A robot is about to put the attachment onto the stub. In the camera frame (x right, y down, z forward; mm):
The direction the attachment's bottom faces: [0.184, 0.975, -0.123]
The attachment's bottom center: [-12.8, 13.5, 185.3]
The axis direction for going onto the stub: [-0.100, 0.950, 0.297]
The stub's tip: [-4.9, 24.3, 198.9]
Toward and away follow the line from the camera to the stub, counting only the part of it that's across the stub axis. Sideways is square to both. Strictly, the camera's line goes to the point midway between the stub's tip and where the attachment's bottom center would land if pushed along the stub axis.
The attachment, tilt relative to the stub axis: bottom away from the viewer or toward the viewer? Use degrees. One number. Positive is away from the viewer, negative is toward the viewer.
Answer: -25.2
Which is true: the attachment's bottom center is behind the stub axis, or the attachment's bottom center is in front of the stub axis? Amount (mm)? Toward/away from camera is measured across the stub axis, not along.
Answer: in front, 9.7 mm
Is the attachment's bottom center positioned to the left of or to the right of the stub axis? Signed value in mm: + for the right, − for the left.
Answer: -9.4
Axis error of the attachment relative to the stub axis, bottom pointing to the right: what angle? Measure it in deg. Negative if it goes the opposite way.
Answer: 15.7
